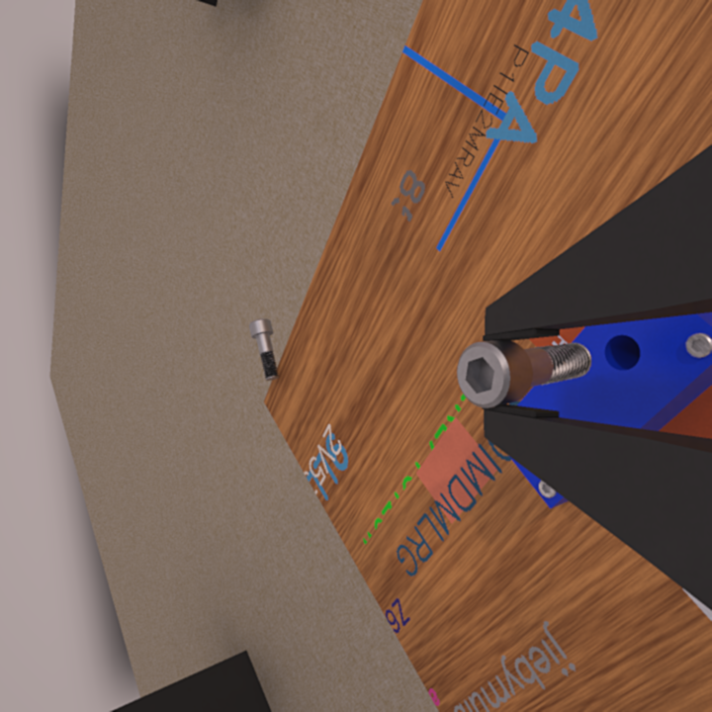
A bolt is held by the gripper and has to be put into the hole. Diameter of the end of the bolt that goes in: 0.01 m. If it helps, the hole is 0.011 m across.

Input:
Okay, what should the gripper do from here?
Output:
It's lined up and straight, so guide it straight in.

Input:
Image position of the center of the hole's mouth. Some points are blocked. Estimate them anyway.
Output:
[622, 352]

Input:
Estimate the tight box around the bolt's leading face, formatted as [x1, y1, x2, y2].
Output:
[560, 343, 592, 377]

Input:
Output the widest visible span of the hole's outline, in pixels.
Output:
36

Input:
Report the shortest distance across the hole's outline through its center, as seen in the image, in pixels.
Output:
35

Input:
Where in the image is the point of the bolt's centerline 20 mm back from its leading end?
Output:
[533, 366]

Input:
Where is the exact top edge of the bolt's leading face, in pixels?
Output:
[572, 343]

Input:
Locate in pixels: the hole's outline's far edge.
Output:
[605, 355]

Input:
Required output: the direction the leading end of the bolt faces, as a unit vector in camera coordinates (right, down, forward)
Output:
[0.78, -0.09, 0.61]

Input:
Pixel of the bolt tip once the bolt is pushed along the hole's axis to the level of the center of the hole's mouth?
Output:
[622, 352]
